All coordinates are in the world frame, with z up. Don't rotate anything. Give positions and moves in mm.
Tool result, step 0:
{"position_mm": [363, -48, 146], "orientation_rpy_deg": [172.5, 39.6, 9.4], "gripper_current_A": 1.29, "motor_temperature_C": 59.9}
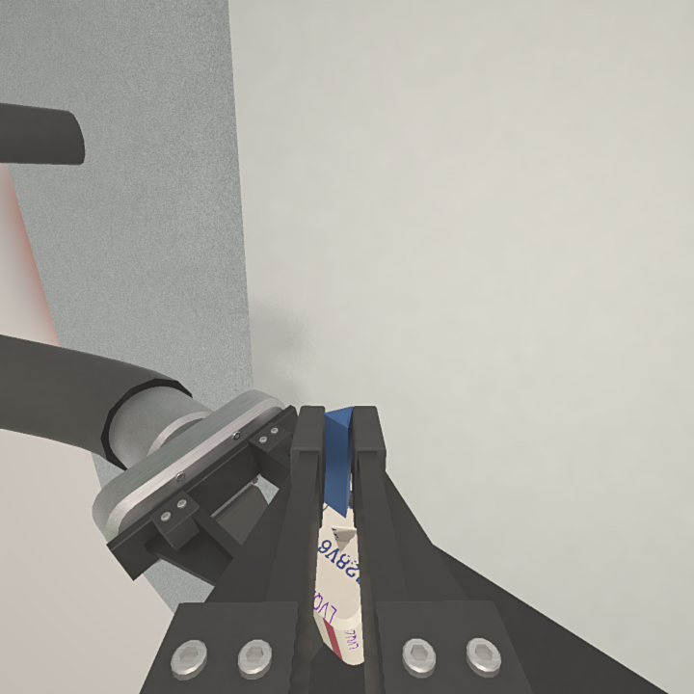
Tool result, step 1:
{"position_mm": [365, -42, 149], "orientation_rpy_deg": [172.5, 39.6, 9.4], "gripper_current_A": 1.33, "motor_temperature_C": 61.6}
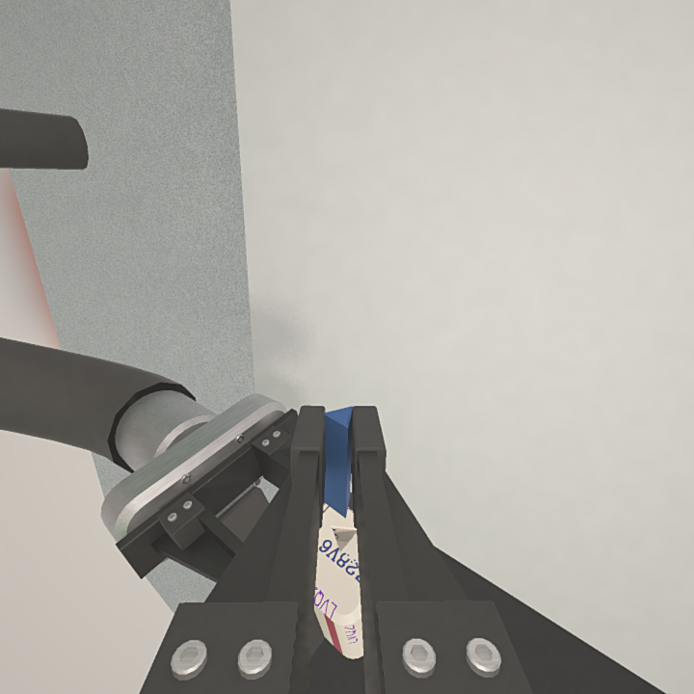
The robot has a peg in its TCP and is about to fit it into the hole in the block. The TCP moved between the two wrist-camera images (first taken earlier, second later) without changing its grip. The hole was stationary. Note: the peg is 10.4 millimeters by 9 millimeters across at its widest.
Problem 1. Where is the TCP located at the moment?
[365, -42, 149]
